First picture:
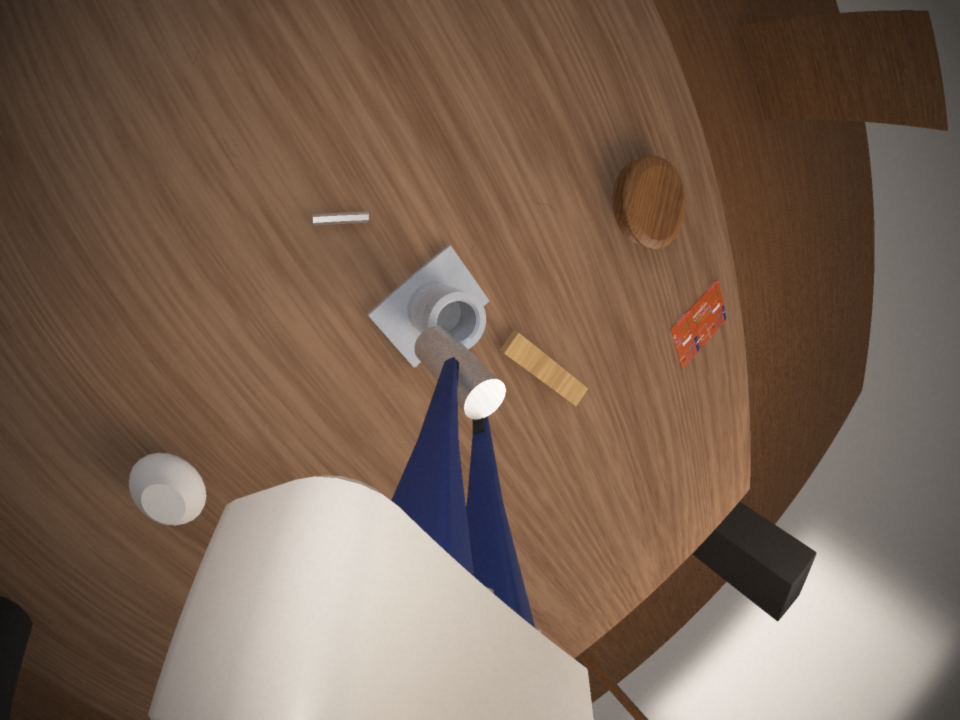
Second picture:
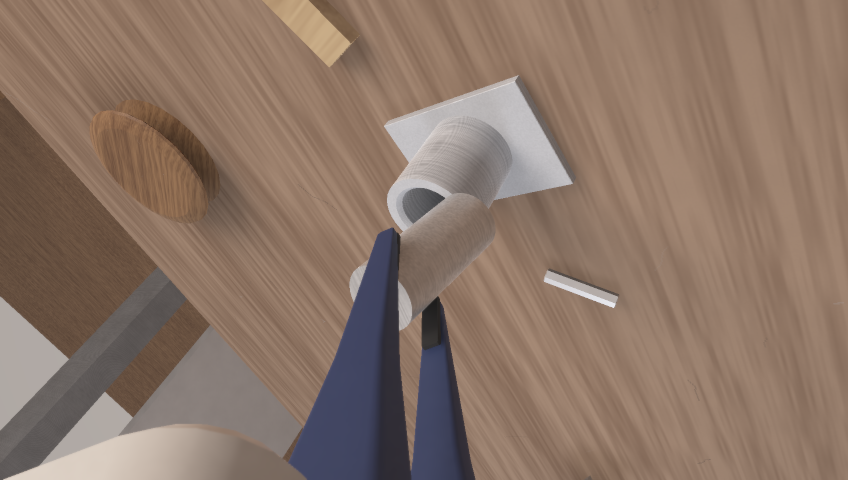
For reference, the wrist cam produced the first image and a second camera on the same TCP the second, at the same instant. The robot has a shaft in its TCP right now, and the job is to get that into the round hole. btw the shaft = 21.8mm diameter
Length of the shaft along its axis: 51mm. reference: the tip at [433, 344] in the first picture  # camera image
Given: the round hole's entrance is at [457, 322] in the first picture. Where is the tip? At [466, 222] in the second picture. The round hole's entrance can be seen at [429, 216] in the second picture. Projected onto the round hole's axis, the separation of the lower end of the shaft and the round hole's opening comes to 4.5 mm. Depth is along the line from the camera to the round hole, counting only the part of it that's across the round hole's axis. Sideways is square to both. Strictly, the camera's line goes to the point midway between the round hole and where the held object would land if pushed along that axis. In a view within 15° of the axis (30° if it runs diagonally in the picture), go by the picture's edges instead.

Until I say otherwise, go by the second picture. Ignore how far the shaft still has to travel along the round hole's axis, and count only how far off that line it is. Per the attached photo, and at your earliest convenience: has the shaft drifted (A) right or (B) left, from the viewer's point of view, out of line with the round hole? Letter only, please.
A

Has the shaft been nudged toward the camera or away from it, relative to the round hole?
Toward it

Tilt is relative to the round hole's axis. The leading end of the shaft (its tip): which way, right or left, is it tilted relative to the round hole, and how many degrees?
Right, 12°

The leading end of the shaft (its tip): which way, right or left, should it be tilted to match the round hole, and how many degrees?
Left, 12°

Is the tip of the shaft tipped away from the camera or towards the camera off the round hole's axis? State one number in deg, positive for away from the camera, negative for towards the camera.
11

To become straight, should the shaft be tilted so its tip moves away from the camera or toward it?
It should be tilted so its tip moves toward the camera.

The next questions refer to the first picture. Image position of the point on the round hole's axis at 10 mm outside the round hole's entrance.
[465, 327]

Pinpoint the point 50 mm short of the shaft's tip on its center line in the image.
[484, 398]

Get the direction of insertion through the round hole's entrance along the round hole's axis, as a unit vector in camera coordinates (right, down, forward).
[-0.43, -0.32, 0.85]

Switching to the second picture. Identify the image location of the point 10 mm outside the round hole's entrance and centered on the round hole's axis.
[416, 234]

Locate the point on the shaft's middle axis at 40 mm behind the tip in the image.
[401, 280]

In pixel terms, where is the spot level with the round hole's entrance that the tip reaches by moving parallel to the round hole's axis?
[472, 213]

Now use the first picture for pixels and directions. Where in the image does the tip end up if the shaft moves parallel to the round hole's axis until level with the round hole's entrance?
[430, 341]
